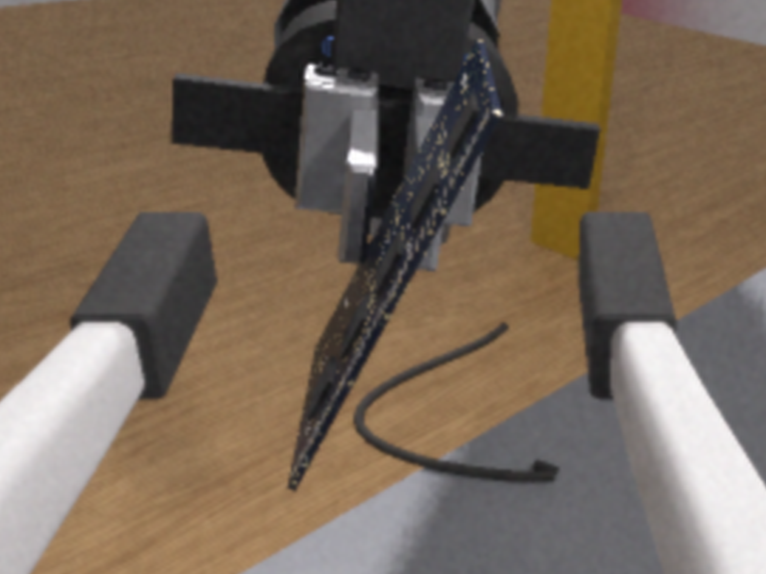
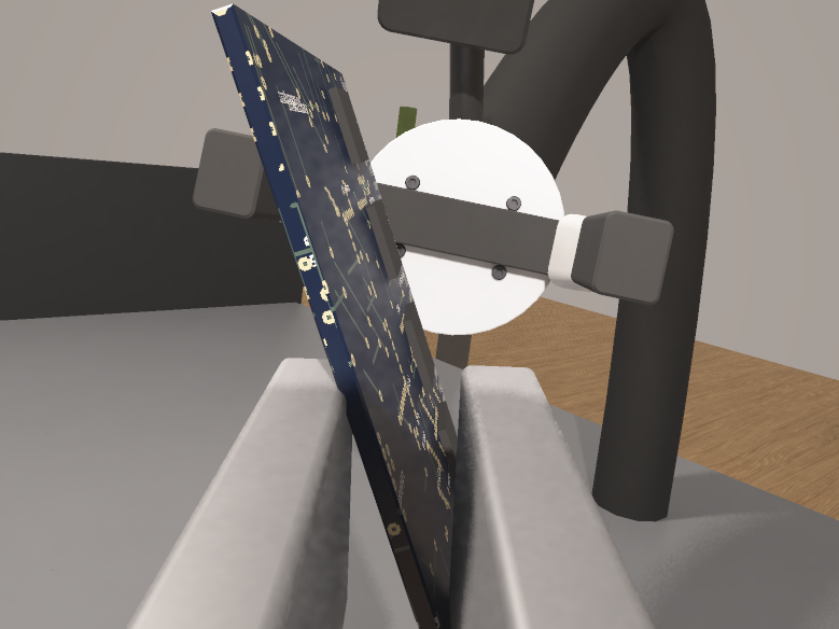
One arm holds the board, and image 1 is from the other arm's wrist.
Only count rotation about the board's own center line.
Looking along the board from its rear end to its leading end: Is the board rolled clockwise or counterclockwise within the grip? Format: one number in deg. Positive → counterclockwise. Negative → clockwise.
20
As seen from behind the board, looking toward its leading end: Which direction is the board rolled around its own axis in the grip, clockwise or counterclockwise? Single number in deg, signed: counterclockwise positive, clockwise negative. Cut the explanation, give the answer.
20
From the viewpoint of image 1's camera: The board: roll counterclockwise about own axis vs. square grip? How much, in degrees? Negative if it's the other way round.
-20
